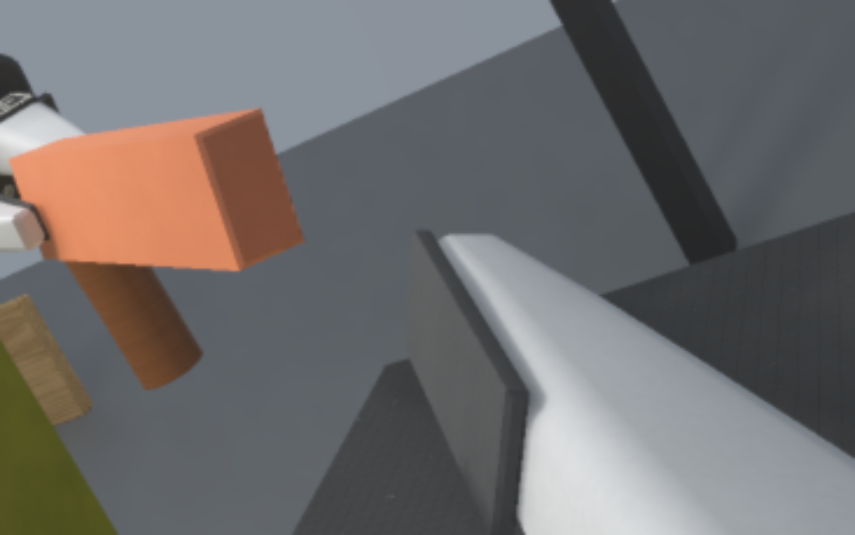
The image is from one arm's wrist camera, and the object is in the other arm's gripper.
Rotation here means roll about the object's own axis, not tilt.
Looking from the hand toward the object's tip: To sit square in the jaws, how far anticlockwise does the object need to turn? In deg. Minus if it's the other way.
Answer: -11
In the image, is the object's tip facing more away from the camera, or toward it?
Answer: Toward
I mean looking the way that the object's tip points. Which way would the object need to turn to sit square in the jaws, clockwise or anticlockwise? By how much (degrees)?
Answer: Clockwise, 11°
